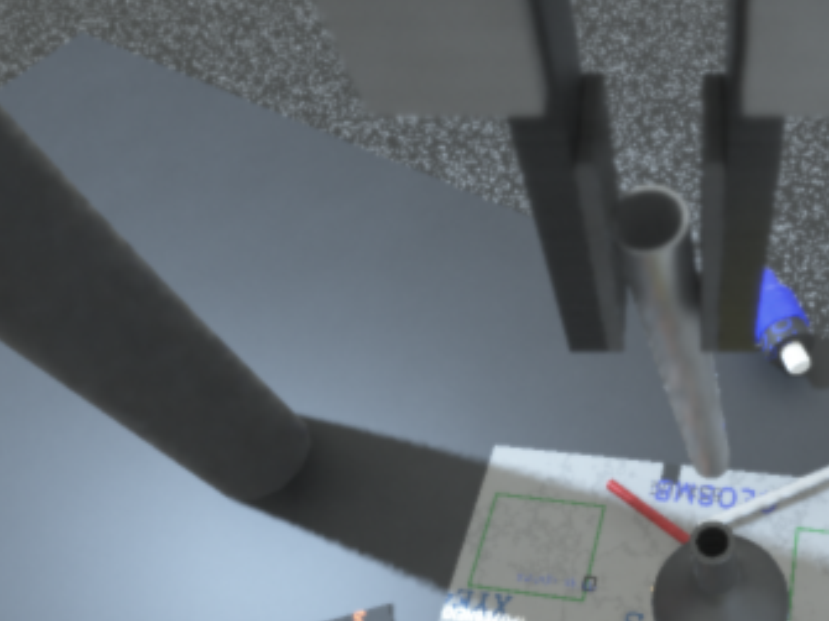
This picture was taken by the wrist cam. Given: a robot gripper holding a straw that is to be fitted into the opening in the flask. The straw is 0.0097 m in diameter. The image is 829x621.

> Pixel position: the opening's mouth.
x=712, y=541
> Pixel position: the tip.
x=711, y=460
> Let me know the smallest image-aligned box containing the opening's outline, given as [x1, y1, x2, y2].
[695, 526, 728, 557]
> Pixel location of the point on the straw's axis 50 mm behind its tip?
x=692, y=389
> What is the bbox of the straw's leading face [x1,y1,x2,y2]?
[692, 442, 730, 479]
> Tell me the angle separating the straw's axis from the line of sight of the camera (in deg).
16.2 degrees
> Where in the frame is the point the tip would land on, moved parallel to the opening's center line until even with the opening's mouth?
x=720, y=541
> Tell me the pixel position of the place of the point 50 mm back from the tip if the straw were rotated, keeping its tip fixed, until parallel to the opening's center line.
x=698, y=342
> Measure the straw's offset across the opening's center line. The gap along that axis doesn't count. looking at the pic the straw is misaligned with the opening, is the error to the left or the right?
to the right
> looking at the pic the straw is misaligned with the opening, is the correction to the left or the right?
to the left
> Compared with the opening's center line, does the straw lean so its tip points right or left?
right
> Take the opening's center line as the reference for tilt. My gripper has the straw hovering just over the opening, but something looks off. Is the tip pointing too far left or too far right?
Too far right.
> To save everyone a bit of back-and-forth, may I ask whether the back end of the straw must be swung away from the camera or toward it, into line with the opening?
Away
